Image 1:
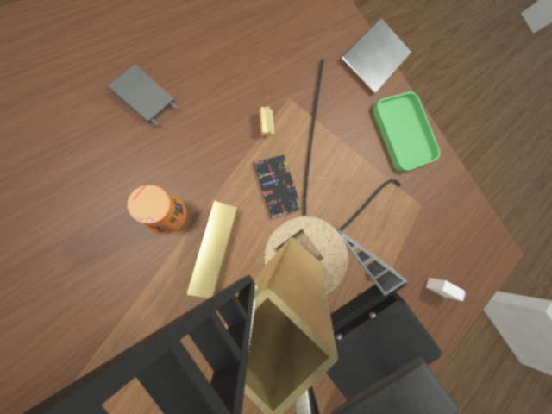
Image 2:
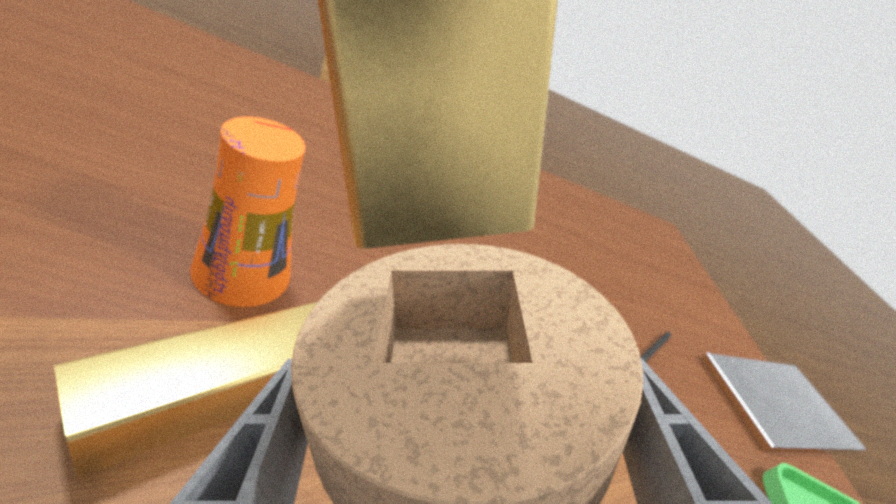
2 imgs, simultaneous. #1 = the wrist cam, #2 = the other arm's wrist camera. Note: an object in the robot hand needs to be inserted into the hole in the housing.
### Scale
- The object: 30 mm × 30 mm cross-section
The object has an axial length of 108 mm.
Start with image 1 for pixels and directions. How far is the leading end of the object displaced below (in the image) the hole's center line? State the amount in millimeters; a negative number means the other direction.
2.2
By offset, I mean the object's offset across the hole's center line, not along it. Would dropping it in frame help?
No
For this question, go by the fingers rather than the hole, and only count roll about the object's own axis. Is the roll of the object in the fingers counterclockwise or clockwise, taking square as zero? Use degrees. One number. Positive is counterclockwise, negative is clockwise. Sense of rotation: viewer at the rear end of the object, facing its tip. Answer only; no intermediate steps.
21
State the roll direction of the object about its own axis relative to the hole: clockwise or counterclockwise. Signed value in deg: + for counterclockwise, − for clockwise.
11
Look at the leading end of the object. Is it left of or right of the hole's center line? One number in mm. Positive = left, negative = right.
2.9
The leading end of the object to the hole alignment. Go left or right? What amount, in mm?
2.9 mm right
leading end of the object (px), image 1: [293, 264]
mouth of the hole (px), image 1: [298, 253]
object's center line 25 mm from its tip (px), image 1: [290, 274]
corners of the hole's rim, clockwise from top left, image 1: [273, 249], [302, 228], [324, 258], [294, 279]
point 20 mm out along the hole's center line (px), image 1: [297, 259]
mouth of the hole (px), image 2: [452, 310]
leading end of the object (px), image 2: [434, 200]
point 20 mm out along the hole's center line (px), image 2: [453, 233]
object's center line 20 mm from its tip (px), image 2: [430, 89]
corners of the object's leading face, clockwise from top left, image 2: [353, 176], [489, 165], [538, 229], [354, 250]
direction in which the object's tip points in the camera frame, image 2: [0.01, 0.84, 0.54]
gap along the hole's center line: 27.3 mm
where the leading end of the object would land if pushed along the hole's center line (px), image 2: [436, 310]
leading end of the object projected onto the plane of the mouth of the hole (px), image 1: [294, 256]
